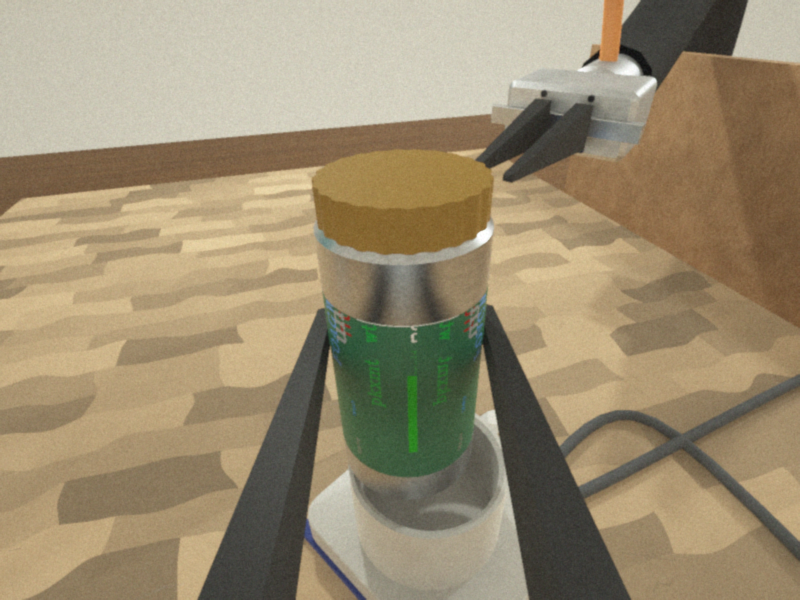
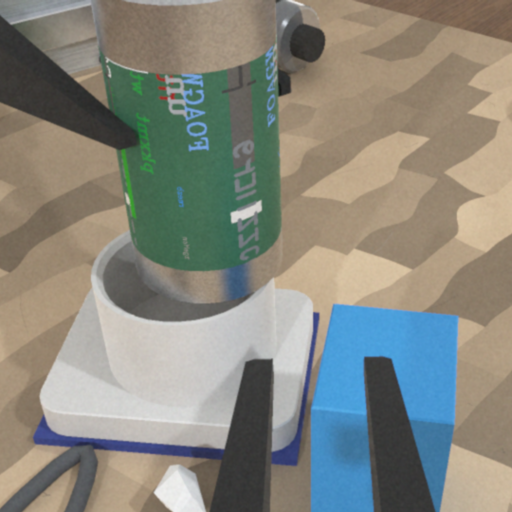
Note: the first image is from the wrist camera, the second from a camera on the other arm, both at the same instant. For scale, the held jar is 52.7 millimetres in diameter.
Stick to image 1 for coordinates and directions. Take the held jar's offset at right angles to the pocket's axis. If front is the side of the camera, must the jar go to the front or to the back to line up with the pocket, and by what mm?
To the front, 5.6 mm.
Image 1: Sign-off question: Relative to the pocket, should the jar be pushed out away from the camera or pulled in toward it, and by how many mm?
In toward the camera, 5.6 mm
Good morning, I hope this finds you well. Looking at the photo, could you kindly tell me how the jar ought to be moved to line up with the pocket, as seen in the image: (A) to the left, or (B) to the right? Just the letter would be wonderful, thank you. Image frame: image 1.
B
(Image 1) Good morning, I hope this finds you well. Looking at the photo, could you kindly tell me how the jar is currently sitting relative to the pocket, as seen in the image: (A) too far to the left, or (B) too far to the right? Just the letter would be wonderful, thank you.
A
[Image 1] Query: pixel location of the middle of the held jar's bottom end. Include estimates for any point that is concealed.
[408, 443]
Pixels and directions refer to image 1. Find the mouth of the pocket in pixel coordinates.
[428, 458]
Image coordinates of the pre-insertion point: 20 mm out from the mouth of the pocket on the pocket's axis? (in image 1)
[428, 426]
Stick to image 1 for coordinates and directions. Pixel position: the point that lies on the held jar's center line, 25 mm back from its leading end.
[407, 402]
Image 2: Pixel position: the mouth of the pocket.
[183, 266]
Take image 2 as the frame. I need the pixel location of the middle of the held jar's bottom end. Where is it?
[210, 261]
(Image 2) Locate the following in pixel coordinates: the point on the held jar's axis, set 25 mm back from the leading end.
[204, 203]
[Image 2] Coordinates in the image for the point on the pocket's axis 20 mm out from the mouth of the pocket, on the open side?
[177, 220]
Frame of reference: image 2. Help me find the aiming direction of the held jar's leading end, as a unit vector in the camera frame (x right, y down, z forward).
[0.00, 0.74, 0.67]
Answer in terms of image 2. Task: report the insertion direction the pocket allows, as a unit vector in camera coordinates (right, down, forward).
[0.00, 0.74, 0.67]
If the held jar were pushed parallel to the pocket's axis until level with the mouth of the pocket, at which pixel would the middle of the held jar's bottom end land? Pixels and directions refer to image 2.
[210, 266]
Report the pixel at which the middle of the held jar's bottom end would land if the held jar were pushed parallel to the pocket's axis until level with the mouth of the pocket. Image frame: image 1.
[408, 446]
